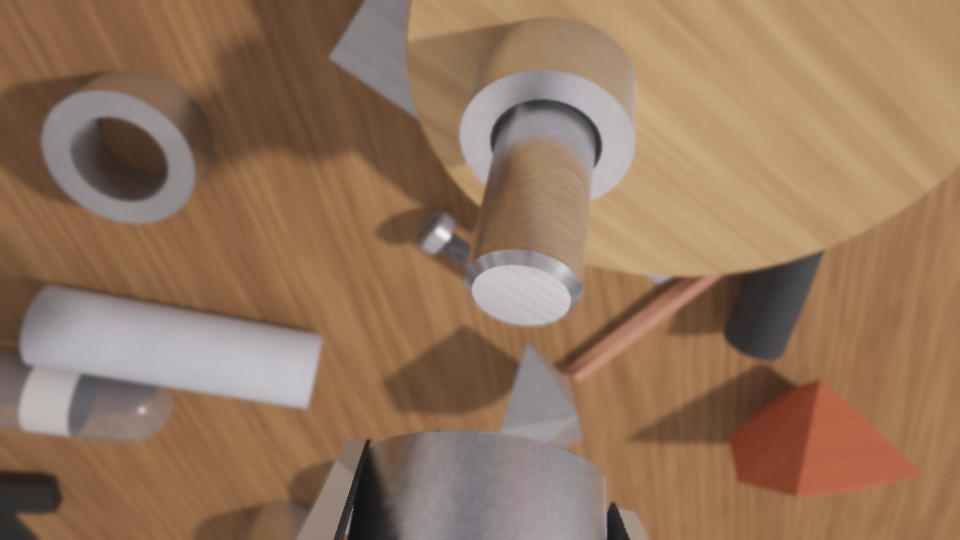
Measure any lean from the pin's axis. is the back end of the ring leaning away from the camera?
yes
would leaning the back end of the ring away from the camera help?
no
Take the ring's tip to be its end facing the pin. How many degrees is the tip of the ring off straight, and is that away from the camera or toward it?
3°, toward the camera
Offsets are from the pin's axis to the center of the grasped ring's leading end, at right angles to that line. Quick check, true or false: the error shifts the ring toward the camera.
False
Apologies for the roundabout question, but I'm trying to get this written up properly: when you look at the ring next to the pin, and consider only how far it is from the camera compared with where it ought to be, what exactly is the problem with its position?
It's too far from the camera
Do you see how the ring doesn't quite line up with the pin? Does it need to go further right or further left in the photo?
It needs to go further right.
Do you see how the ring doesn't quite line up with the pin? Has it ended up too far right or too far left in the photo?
It's ended up too far left.
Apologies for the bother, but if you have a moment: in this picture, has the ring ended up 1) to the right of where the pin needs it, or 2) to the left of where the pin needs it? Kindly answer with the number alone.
2
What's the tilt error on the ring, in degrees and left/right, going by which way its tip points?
4° left
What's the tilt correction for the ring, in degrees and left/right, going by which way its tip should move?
4° right
